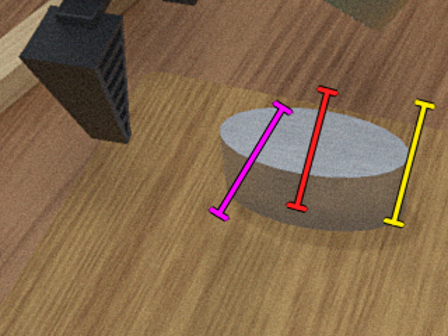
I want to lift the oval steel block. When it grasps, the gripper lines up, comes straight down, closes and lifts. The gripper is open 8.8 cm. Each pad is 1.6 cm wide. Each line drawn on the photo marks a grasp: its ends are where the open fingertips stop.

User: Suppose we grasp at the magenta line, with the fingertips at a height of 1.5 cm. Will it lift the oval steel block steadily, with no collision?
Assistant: No
